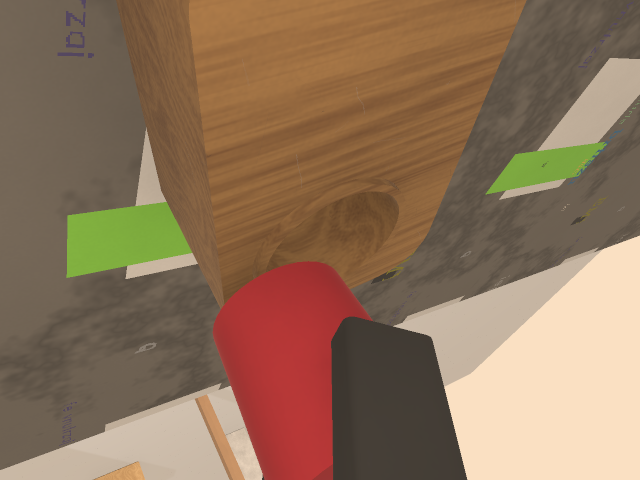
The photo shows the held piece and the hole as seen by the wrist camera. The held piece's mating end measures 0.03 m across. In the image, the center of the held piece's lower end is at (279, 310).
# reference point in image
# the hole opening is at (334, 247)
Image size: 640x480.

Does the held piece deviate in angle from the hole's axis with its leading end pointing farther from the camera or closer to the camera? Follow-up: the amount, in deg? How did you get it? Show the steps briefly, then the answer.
If it were straight, the held piece would be seen about 66° from end-on
It's seen about 59° from end-on
Its back end leans 66 - 59 = 7° closer to the camera, so its leading end points farther from the camera
Answer: Farther, 7°

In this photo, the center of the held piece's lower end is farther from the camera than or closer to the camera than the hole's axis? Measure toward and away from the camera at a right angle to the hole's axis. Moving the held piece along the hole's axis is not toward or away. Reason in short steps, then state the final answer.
Leading end at (279, 310), hole at (334, 247)
Gap along the axis ≈ 3.1 mm
Pushed straight in, it lands at (272, 299)
Its miss has a component of 11.3 px farther from the camera
Scale that way ≈ 2.16 px/mm
Offset = 11.3 / 2.16 = 5.2 mm
Answer: Farther
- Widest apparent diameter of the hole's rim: 154 px
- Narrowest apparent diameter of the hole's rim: 70 px
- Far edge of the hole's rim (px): (346, 275)
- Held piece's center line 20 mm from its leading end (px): (324, 393)
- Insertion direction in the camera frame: [-0.49, -0.73, 0.47]
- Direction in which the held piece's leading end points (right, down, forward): [-0.46, -0.67, 0.58]
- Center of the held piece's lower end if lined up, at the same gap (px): (342, 258)
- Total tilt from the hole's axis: 7°
